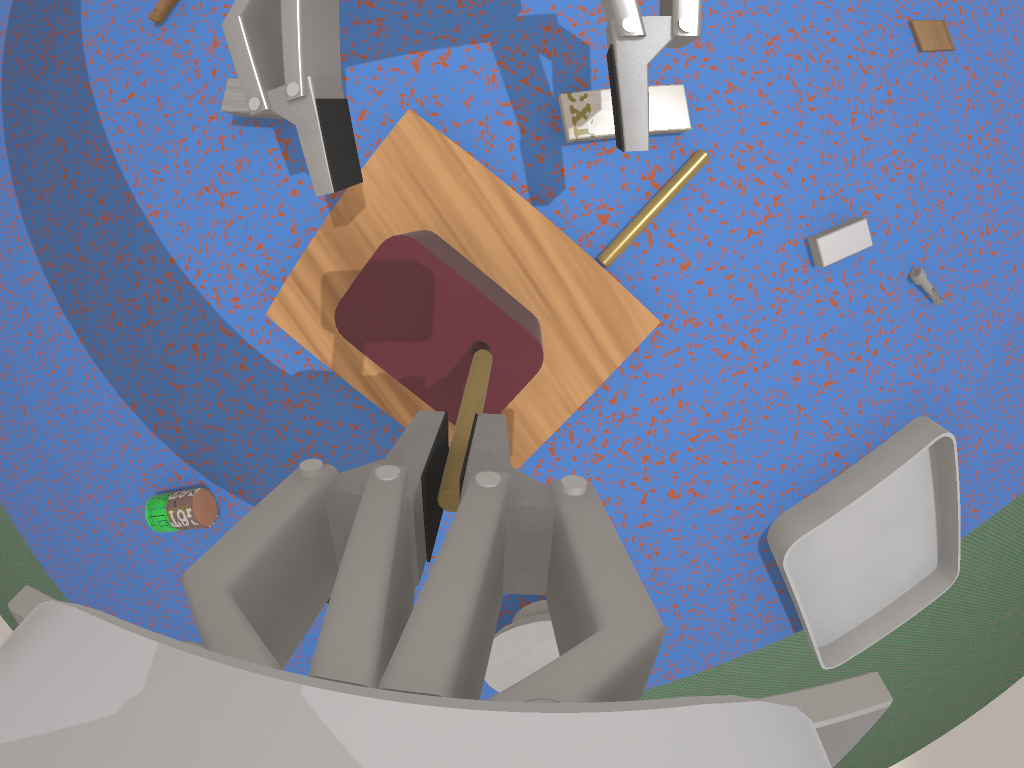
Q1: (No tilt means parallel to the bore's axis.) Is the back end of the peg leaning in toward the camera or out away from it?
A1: away
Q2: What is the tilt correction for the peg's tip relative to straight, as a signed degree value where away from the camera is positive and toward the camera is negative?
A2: +9°
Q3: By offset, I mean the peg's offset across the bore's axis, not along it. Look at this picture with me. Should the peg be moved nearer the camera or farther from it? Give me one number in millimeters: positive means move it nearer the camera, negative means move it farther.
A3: -2.0 mm
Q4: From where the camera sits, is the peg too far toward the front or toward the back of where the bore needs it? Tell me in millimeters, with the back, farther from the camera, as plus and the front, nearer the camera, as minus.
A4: -2.0 mm
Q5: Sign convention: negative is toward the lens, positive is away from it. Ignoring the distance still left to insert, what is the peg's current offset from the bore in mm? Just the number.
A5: -2.0
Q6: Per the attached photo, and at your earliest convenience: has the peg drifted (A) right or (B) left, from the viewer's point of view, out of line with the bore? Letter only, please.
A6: A
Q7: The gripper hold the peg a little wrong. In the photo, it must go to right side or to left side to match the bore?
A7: Left side
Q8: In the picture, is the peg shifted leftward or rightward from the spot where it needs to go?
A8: It's shifted rightward.
